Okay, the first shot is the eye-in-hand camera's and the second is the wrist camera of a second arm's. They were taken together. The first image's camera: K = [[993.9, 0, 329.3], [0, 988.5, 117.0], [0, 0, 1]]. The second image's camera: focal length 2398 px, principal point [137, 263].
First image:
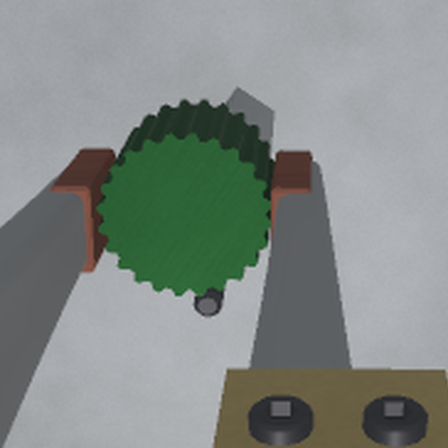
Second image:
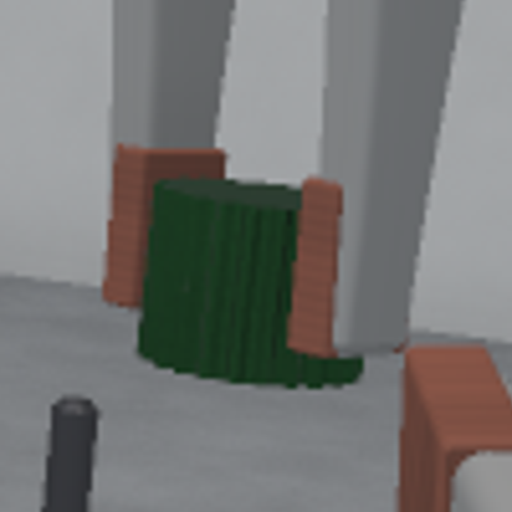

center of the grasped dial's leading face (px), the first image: [198, 173]
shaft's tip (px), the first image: [207, 306]
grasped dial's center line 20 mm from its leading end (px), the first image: [186, 213]
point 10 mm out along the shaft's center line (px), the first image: [202, 331]
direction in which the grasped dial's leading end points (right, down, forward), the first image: [-0.03, -0.27, 0.96]
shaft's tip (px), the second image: [76, 400]
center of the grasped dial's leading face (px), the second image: [248, 364]
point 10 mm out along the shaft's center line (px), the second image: [85, 315]
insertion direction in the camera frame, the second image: [-0.10, 0.98, 0.14]
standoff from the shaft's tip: 2.8 mm
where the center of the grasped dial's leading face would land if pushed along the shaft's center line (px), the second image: [246, 386]
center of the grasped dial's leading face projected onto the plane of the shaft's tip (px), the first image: [199, 168]

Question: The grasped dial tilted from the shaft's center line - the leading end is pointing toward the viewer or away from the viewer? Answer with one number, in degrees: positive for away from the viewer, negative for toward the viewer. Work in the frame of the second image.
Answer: 0.0

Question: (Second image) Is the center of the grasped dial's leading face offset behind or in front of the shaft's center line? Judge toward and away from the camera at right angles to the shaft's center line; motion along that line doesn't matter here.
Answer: behind
